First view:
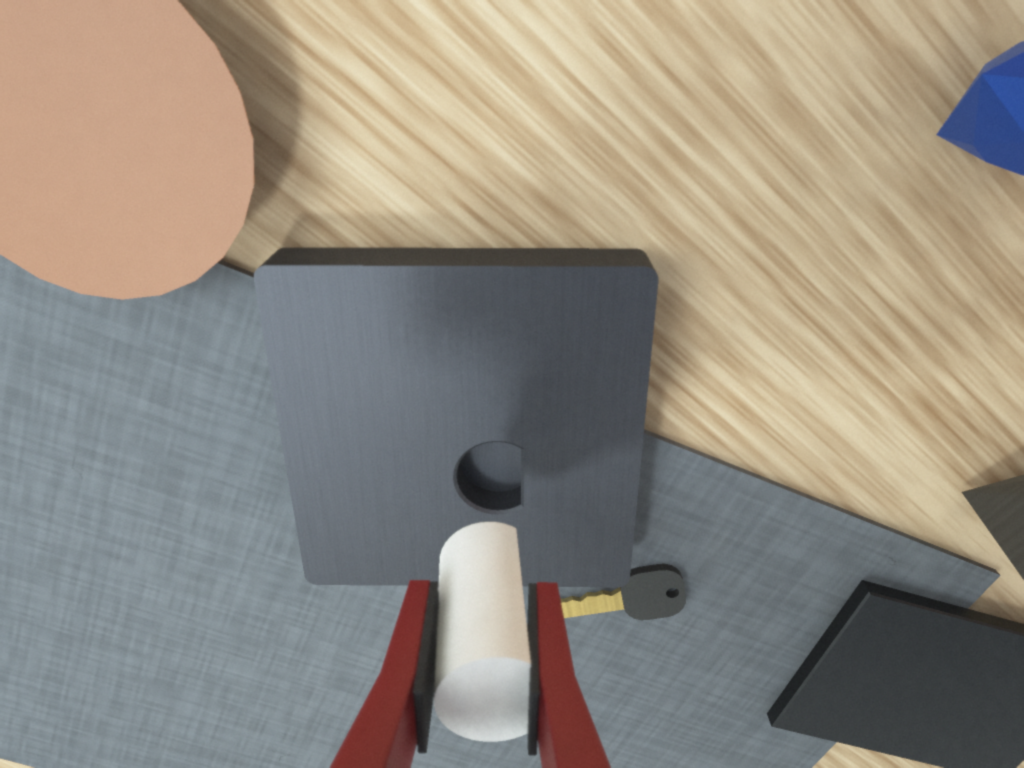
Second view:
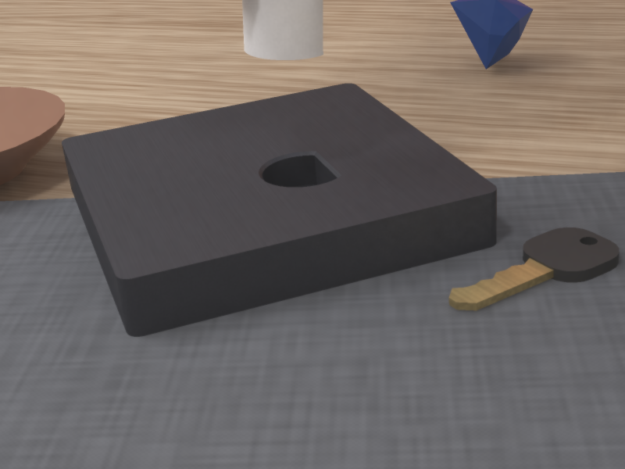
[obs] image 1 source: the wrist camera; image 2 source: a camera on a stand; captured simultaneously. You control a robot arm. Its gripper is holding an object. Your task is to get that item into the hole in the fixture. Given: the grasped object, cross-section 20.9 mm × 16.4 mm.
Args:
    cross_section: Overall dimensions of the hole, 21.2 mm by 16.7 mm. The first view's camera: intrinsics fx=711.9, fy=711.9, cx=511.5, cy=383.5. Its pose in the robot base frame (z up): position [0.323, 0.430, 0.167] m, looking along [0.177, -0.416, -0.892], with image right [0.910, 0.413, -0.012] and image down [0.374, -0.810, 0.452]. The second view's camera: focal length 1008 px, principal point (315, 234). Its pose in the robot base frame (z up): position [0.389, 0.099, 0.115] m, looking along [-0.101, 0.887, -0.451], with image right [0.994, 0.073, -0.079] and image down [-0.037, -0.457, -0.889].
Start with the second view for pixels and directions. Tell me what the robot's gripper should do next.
Tilt the object's tail end 4° left, pivoting on its leading end. Move the object 1.1 mm right. Then slide it straight in.
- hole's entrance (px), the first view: (497, 478)
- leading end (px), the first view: (488, 560)
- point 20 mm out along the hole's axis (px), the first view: (494, 528)
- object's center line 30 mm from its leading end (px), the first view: (493, 672)
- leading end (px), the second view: (287, 48)
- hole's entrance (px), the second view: (303, 168)
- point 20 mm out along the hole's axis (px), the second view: (296, 93)
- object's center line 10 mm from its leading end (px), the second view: (286, 6)
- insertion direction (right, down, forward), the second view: [0.08, 0.89, 0.45]
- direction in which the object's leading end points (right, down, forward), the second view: [0.01, 0.90, 0.43]
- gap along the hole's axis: 31.5 mm
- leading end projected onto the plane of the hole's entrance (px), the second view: (299, 169)
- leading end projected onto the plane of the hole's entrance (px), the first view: (493, 478)

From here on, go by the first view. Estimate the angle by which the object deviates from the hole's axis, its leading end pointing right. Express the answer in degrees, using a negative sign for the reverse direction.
-4

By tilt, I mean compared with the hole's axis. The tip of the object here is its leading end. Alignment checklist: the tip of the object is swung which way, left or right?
left
